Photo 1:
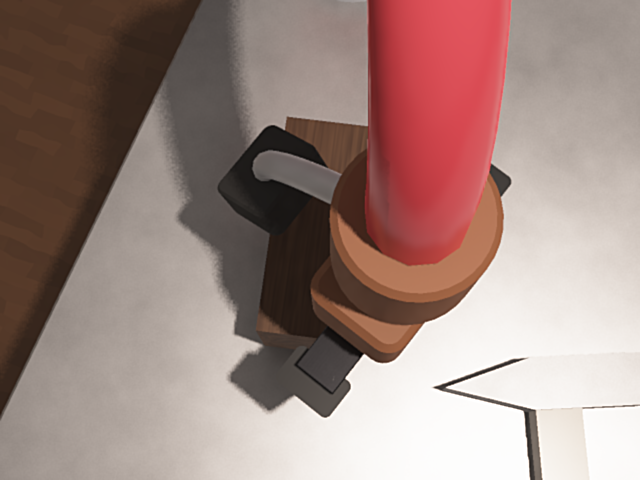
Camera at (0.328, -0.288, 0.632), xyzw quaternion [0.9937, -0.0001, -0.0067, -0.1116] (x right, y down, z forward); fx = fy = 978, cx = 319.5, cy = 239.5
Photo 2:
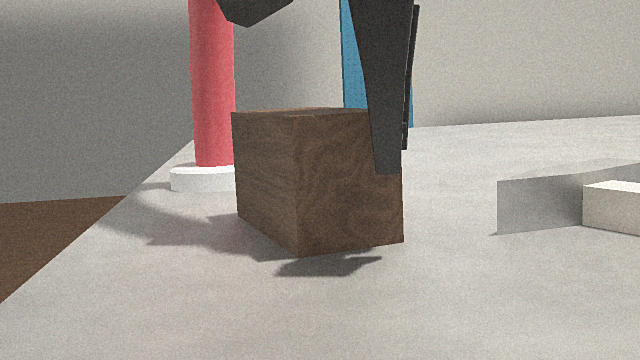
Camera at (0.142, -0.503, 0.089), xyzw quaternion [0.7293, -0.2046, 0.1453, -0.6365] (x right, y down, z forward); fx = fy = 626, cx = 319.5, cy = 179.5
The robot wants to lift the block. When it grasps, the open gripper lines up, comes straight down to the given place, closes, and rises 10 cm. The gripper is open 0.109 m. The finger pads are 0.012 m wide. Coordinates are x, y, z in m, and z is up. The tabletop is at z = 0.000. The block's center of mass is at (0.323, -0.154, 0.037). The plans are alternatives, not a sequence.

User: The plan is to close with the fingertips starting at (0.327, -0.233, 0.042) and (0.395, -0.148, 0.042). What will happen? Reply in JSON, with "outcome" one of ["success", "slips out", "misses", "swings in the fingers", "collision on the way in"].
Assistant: {"outcome": "slips out"}

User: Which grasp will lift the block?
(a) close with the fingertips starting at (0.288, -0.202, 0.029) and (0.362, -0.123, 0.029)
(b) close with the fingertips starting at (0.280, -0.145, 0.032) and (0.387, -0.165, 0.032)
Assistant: (b)

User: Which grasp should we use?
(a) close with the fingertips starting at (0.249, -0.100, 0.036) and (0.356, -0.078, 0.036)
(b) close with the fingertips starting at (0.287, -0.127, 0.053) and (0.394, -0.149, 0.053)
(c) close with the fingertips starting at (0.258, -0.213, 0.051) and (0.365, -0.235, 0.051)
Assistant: (b)

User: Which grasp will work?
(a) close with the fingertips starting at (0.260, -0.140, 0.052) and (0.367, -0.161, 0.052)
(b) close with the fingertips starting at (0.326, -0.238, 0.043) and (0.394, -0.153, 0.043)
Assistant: (a)

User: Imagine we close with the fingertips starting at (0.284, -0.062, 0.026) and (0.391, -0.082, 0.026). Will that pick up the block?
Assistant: No.
